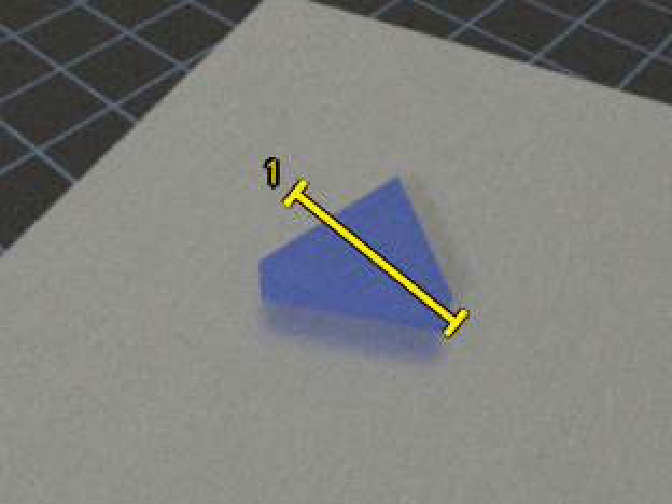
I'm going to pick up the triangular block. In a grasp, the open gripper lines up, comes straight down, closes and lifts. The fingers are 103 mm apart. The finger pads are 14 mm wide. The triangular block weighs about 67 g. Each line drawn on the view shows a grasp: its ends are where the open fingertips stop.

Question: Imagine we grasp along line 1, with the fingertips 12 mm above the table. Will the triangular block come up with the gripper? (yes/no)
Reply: yes
